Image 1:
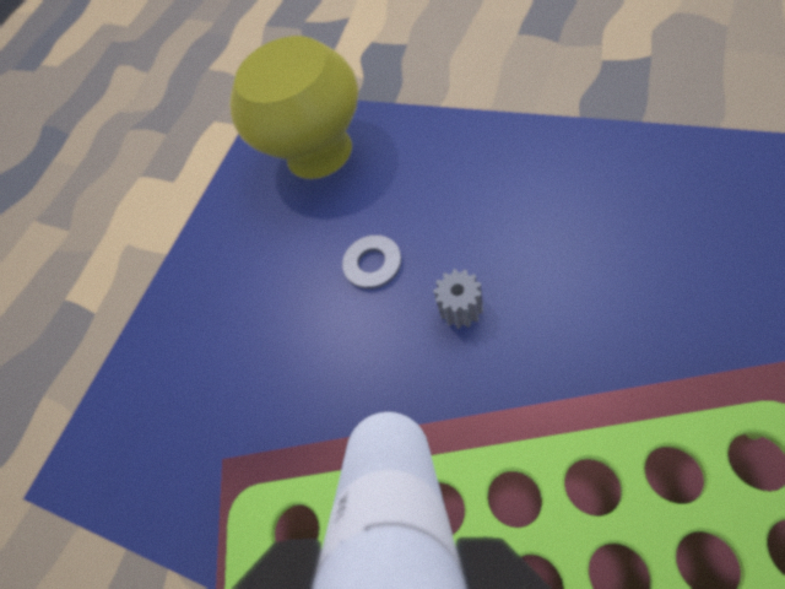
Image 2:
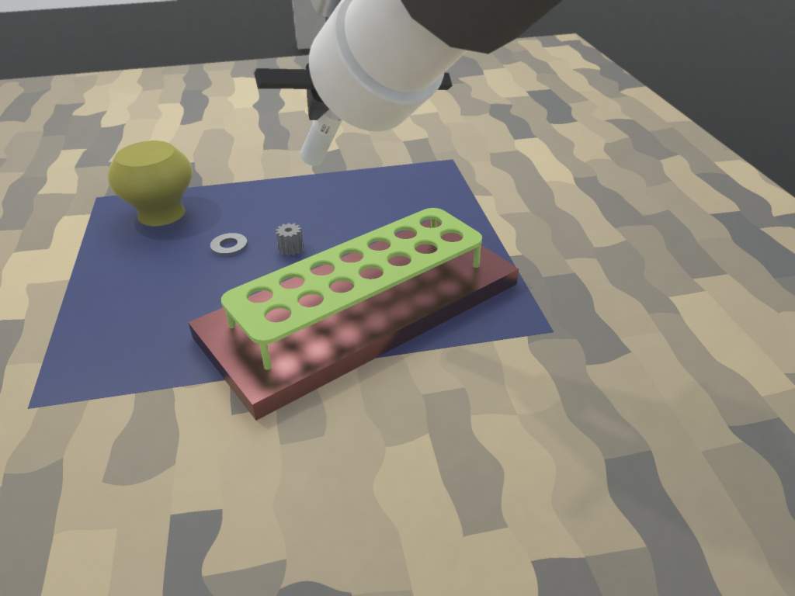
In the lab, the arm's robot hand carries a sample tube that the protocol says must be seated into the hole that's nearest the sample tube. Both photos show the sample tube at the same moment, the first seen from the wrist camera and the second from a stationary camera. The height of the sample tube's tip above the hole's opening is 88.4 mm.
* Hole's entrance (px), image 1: (438, 509)
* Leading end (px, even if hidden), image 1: (387, 451)
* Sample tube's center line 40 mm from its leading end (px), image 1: (389, 571)
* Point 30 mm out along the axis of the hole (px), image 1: (425, 500)
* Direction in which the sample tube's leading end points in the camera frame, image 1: [-0.01, -0.02, 1.00]
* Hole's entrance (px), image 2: (322, 267)
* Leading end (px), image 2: (310, 157)
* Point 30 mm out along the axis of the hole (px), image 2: (318, 233)
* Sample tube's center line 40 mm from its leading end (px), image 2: (329, 116)
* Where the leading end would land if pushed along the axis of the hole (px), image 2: (322, 264)
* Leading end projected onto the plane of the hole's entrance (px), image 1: (442, 498)
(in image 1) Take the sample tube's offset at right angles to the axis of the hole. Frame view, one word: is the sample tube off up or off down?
up
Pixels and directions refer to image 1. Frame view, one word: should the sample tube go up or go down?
down
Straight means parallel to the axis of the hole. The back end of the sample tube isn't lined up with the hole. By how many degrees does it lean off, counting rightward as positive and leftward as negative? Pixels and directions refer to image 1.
+11°
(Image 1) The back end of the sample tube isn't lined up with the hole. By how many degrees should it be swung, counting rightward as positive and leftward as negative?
-11°
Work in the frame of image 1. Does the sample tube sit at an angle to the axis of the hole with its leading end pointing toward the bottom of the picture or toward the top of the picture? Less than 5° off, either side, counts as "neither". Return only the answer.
Up
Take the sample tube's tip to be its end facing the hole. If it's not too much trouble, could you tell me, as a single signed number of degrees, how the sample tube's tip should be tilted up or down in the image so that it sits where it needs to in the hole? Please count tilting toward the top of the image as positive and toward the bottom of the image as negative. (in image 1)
-29°
